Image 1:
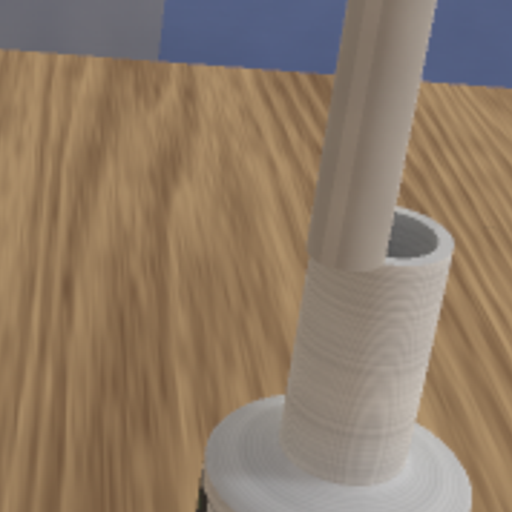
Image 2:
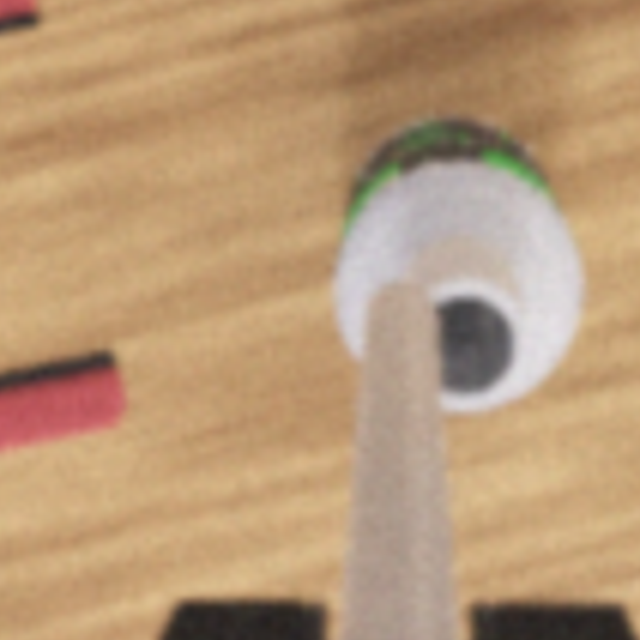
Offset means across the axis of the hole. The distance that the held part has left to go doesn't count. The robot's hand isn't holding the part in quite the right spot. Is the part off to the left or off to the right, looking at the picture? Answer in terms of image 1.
It's off to the left.

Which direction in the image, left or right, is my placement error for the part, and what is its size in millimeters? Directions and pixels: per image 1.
Left, 4 mm

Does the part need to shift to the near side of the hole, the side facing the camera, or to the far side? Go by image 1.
far
